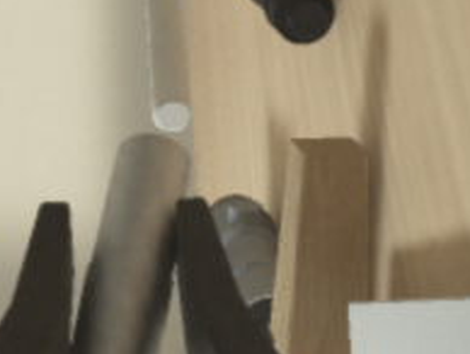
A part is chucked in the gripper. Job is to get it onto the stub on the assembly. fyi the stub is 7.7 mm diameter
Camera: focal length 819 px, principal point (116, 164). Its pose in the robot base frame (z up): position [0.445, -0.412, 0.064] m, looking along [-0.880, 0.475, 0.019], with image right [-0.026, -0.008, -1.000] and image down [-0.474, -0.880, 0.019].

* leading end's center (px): (154, 157)
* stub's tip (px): (173, 116)
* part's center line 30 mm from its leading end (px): (124, 306)
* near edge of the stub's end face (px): (172, 102)
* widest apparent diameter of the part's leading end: 75 px
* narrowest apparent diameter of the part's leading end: 48 px
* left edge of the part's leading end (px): (117, 154)
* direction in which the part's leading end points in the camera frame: [0.18, -0.76, 0.63]
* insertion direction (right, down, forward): [0.00, -0.63, 0.78]
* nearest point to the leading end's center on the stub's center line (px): (176, 157)
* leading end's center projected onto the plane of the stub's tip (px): (151, 116)

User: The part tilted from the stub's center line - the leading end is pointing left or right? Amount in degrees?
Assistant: right, 11.3°

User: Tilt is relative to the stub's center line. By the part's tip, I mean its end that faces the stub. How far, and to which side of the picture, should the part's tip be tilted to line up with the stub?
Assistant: 11.3° to the left

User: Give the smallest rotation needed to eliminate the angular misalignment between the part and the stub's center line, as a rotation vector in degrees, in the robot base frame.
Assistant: [10, 4, 11]

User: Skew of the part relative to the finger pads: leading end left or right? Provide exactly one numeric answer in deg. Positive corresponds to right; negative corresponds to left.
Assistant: +11.5

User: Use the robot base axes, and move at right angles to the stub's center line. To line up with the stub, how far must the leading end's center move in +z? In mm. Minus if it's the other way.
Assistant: -4.0

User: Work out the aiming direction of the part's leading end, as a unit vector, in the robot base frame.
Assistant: [-0.20, 0.96, -0.18]

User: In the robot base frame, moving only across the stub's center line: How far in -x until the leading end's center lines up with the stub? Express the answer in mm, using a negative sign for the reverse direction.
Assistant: +0.1

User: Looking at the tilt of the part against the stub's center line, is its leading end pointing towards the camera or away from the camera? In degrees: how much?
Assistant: towards, 10.7°
